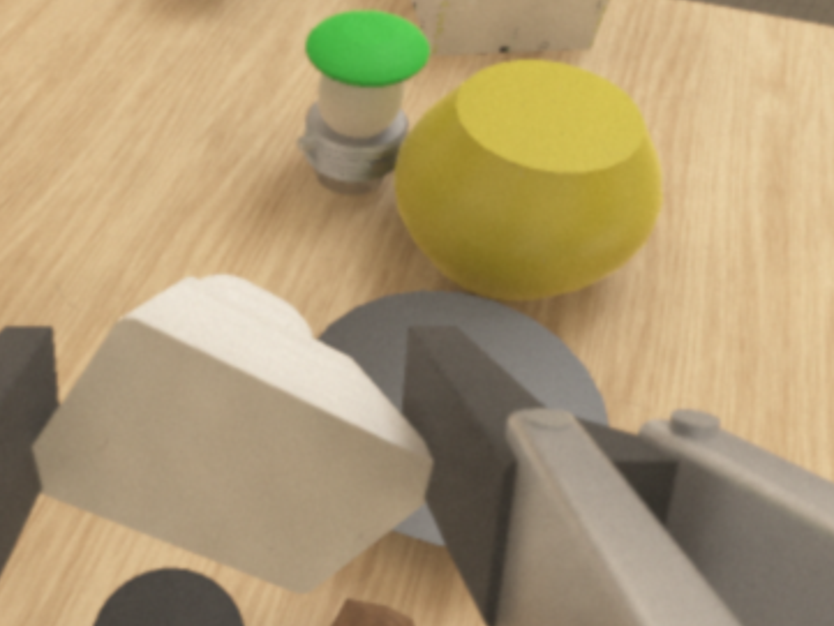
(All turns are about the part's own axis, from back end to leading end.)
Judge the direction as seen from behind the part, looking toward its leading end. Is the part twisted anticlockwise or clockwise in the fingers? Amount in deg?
31° clockwise
